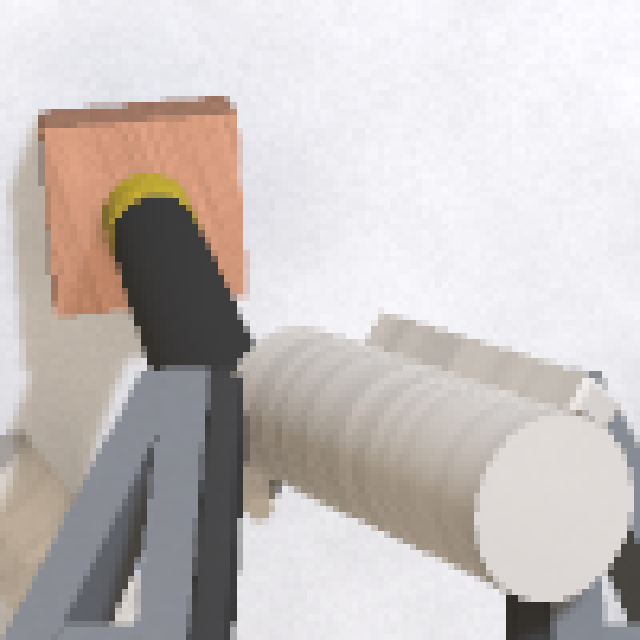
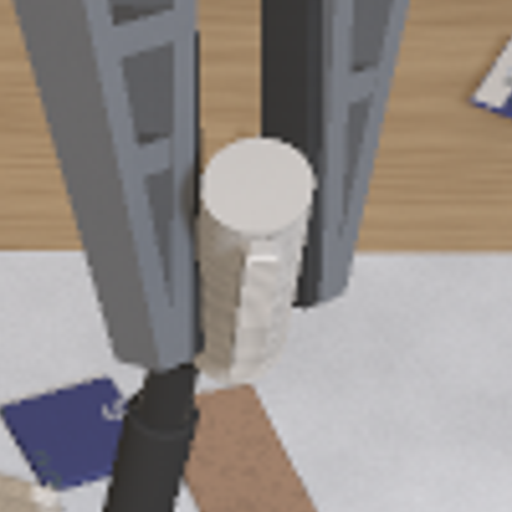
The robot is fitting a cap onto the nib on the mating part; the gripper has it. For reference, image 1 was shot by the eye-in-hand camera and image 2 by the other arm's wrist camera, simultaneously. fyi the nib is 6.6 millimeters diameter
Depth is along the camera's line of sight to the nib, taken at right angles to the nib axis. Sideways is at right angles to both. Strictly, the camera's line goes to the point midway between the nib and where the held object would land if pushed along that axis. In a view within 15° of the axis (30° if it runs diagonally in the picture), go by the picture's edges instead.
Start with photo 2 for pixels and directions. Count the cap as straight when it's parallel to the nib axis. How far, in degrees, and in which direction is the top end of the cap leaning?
4° to the left
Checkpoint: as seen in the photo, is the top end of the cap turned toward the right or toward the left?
left
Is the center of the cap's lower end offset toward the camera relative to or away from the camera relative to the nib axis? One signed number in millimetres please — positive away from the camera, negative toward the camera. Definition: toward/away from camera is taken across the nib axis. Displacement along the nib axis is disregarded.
-6.8
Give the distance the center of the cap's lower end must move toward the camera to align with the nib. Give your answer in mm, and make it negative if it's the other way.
-6.8
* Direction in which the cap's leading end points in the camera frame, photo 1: [-0.48, -0.03, 0.87]
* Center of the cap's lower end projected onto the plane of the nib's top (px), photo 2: [230, 362]
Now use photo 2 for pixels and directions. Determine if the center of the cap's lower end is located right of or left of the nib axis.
Right
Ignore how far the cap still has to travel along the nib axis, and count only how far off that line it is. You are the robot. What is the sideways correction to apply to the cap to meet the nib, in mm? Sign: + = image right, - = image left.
-6.3 mm
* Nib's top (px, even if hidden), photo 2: [187, 311]
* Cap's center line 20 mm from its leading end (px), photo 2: [248, 252]
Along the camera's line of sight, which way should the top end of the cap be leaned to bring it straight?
Away from the camera
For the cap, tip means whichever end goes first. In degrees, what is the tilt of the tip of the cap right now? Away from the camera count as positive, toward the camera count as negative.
+19°
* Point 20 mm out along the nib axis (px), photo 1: [307, 631]
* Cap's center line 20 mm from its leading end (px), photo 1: [439, 461]
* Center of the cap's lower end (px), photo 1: [293, 402]
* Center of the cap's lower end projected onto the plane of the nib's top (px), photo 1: [285, 386]
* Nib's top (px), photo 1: [260, 508]
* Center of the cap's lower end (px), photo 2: [236, 342]
